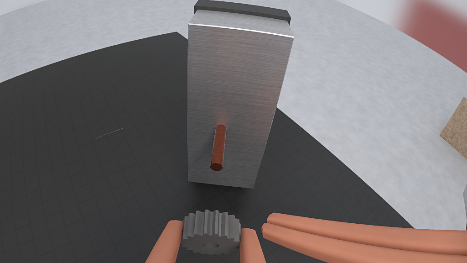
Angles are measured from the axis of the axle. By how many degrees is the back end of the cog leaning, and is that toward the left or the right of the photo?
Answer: 3°, toward the right.
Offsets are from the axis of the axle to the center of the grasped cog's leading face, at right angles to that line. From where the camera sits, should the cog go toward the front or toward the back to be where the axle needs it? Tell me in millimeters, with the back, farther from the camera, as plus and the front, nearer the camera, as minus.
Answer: -6 mm
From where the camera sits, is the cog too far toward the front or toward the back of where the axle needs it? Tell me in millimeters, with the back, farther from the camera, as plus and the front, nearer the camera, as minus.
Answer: +6 mm
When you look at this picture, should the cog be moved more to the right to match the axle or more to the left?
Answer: left
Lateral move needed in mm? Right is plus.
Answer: -1 mm
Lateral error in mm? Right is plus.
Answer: 1 mm
